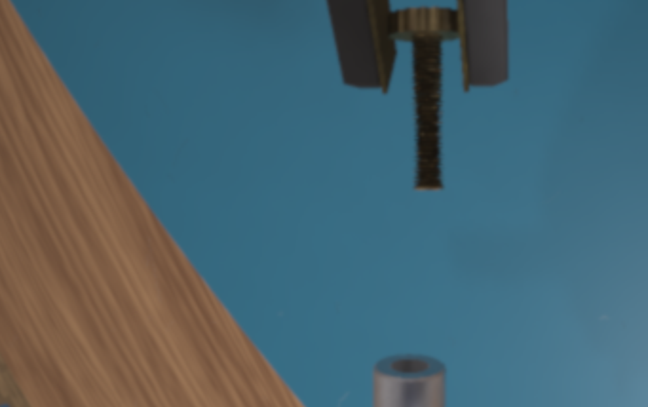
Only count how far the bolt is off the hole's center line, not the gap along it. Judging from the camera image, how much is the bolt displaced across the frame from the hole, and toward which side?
2.7 mm toward the right
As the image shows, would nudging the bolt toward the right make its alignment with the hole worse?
Yes
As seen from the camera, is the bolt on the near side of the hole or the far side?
near
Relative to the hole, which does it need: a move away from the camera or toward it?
away
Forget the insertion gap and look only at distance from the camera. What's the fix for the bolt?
Move it away from the camera.
